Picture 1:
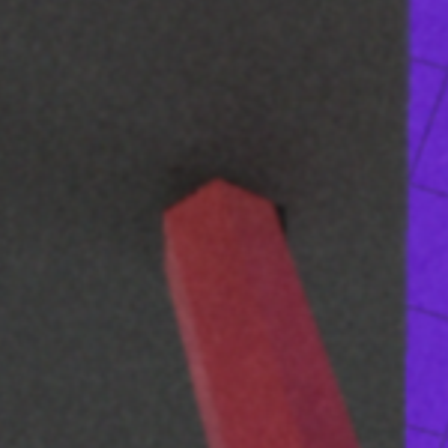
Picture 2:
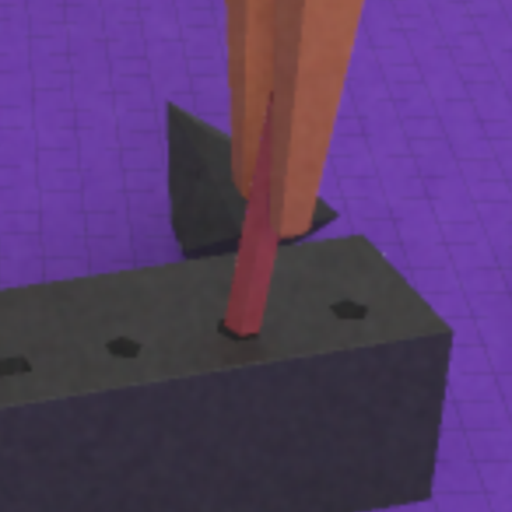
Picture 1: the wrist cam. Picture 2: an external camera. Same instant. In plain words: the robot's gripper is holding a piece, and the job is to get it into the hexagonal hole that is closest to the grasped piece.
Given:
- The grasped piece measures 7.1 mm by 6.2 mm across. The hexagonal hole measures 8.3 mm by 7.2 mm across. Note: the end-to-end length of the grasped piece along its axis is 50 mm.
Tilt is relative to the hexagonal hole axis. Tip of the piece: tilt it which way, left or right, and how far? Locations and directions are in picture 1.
11° to the right
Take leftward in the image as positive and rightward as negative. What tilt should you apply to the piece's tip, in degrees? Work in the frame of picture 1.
-11°
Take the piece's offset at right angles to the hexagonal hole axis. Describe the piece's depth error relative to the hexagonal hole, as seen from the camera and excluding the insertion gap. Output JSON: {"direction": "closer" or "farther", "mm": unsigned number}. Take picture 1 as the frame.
{"direction": "closer", "mm": 1}
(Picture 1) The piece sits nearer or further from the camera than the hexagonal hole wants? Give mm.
Nearer, 1 mm.
